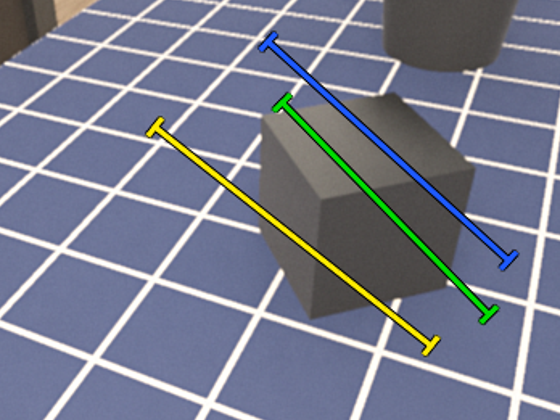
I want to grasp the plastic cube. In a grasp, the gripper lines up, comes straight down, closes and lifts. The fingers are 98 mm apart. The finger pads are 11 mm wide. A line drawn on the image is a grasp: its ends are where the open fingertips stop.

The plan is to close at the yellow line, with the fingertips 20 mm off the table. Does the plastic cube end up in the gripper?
No.
